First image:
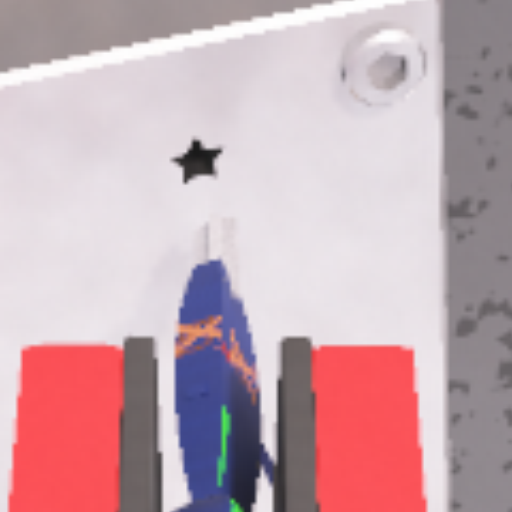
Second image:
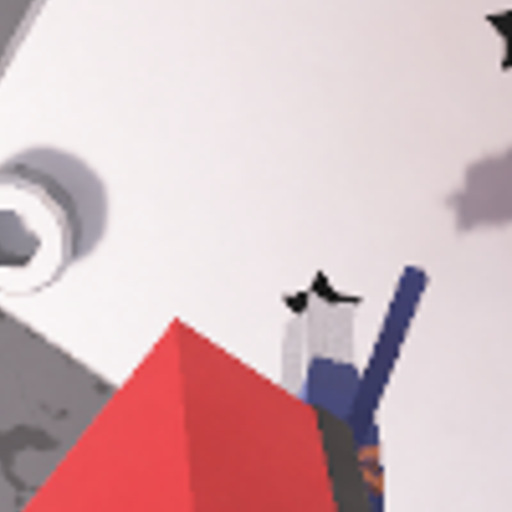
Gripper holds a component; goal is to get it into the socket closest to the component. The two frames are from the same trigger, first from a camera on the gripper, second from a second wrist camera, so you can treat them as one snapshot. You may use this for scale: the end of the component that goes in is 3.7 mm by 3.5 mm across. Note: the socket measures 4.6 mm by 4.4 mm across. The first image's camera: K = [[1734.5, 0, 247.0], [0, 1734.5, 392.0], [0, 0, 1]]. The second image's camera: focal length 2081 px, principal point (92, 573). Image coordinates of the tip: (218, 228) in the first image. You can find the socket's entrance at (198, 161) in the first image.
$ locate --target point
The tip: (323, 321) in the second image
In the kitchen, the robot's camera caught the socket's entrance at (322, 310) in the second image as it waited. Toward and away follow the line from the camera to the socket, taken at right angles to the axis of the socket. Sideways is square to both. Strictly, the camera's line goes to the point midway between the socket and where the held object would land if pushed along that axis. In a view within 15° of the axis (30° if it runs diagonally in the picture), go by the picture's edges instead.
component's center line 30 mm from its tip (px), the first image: (218, 500)
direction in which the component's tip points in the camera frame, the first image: [-0.01, -0.69, 0.73]
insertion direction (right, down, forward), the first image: [-0.24, -0.65, 0.72]
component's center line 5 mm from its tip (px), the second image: (321, 376)
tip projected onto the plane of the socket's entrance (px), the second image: (347, 274)
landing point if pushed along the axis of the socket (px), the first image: (202, 186)
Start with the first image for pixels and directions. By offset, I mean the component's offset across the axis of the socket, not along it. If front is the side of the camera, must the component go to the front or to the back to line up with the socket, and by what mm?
To the front, 2.5 mm.
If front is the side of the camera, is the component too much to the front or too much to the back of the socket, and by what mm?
Too much to the back, 2.5 mm.
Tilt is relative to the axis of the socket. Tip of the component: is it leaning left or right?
Right.
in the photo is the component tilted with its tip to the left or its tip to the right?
right
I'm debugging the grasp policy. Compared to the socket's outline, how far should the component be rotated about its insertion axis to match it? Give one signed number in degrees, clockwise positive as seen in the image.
16°
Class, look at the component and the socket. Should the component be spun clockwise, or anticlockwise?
clockwise
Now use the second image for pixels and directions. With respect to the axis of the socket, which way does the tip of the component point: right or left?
left
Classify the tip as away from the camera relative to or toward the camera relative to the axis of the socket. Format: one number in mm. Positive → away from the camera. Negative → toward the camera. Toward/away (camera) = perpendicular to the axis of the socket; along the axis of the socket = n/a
-2.5
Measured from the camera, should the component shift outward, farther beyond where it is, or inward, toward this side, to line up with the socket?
Outward
